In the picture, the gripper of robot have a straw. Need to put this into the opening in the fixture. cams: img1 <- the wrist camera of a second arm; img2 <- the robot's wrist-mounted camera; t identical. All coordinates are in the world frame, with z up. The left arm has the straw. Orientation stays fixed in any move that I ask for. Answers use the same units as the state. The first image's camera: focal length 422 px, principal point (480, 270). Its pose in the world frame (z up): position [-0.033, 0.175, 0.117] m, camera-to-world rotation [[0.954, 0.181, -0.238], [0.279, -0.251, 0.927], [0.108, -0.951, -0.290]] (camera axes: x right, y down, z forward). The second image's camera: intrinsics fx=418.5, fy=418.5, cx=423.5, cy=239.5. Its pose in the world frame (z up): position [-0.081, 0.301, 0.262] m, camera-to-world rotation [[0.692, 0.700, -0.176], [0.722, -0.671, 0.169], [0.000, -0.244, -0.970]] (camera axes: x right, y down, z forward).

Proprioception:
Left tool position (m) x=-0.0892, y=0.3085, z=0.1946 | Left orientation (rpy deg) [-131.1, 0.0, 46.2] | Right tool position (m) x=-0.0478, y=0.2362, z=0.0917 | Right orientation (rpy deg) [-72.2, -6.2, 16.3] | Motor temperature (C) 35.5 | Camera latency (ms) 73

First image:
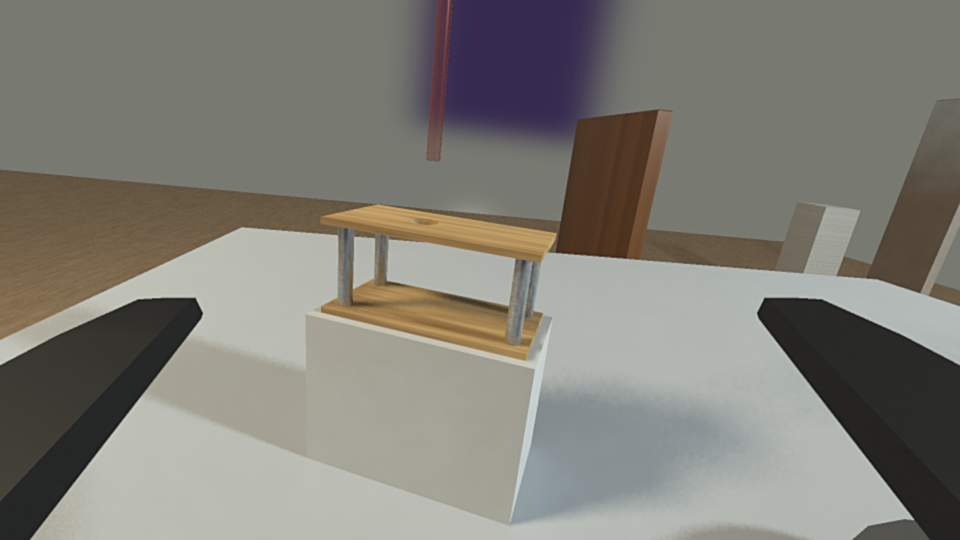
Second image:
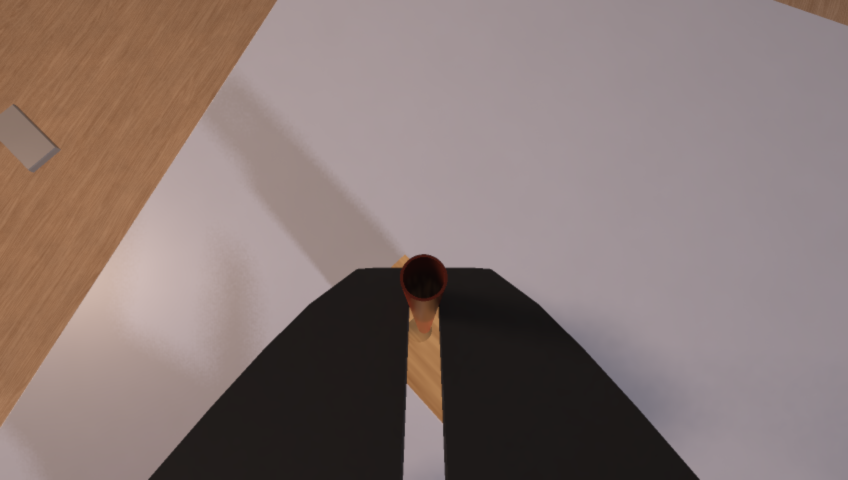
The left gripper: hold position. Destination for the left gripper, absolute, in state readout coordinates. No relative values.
x=-0.0892, y=0.3085, z=0.1946
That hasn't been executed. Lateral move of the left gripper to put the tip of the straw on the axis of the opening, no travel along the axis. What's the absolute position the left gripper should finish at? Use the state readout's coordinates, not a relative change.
x=-0.0905, y=0.3071, z=0.1946
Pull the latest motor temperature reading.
35.5 C
